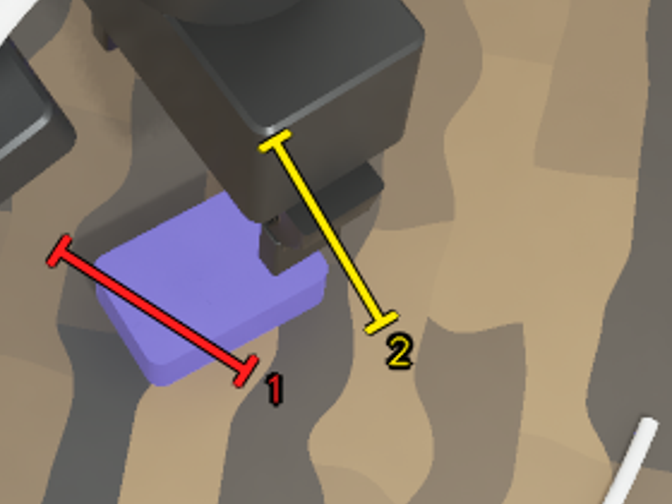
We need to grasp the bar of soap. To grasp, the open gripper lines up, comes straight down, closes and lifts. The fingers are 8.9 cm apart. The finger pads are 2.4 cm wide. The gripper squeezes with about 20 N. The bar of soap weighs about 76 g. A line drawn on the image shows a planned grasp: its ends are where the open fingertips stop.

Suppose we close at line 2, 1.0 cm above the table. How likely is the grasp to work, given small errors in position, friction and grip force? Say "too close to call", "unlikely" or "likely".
unlikely
